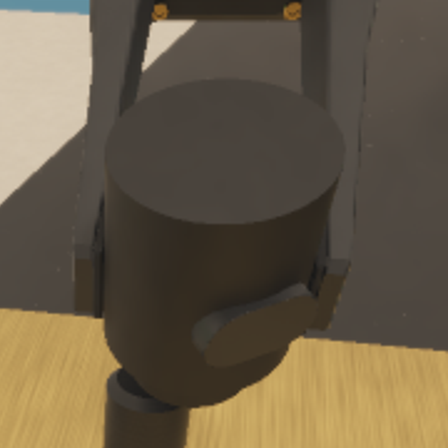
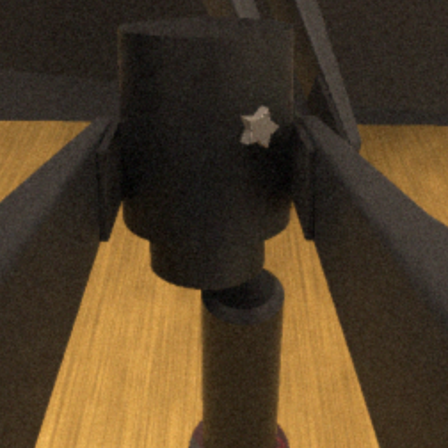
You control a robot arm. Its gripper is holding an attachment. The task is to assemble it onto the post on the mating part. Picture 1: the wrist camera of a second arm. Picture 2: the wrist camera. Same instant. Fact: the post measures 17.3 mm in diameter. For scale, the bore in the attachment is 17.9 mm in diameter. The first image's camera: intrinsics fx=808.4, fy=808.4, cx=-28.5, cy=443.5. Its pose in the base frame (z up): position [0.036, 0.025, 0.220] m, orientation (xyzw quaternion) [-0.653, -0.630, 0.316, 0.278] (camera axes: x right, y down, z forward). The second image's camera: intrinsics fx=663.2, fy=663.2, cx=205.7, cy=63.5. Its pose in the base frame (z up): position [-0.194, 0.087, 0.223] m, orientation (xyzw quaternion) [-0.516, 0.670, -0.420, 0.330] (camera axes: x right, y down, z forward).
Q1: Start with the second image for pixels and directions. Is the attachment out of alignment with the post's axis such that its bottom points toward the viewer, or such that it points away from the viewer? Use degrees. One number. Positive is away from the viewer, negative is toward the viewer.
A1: -16
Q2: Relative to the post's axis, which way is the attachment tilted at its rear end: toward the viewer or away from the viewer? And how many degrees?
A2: away, 16°
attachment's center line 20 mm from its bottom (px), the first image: (201, 285)
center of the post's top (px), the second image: (242, 284)
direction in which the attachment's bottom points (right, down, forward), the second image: [0.01, 0.99, 0.17]
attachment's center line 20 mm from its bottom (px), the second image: (206, 167)
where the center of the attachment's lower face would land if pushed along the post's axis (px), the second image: (207, 282)
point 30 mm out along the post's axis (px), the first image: (164, 239)
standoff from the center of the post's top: 5.6 mm
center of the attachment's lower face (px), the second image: (207, 261)
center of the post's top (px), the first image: (150, 378)
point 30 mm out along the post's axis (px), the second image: (245, 162)
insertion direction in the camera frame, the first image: [0.06, 0.76, 0.65]
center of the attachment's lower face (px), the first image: (190, 360)
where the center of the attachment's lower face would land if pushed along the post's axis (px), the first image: (187, 383)
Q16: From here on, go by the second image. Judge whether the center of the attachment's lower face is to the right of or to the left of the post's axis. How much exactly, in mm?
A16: left, 7.2 mm
